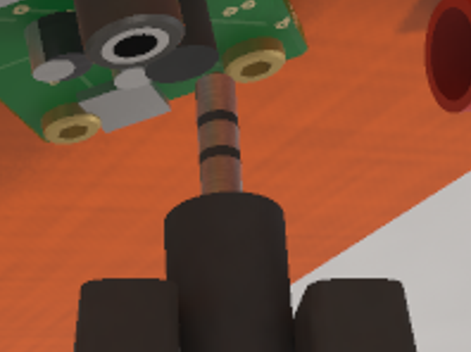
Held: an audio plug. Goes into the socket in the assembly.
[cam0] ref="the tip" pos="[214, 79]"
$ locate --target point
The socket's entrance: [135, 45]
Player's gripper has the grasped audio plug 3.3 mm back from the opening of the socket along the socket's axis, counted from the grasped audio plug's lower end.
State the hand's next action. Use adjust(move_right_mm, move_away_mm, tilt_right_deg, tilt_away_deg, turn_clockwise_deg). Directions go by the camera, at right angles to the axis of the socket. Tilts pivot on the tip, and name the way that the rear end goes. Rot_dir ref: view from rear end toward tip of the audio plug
adjust(-6.0, -3.5, 8, 8, 0)
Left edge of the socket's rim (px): [112, 51]
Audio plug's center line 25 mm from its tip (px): [231, 341]
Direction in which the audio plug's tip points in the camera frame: [0.00, -0.93, 0.38]
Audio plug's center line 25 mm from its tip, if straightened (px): [277, 348]
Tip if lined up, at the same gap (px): [142, 79]
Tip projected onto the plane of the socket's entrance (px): [206, 46]
